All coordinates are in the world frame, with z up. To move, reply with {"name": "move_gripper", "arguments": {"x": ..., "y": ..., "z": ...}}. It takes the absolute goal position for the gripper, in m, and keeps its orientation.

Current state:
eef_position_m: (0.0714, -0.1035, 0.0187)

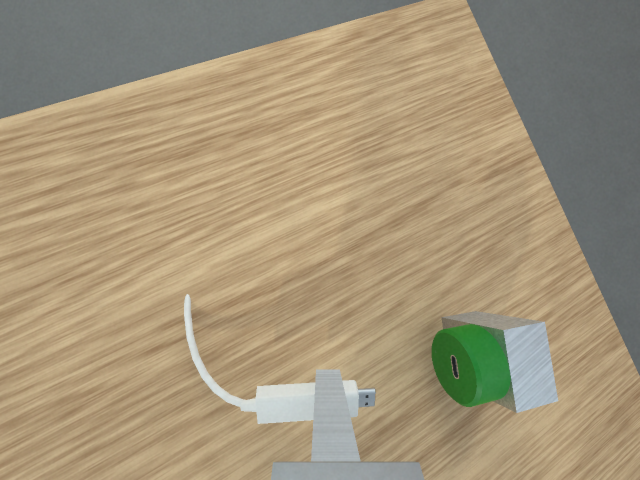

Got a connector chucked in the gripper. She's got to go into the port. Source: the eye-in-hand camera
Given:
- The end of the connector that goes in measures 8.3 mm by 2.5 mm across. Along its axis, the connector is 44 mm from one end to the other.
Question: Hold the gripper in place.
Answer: {"name": "move_gripper", "arguments": {"x": 0.0714, "y": -0.1035, "z": 0.0187}}
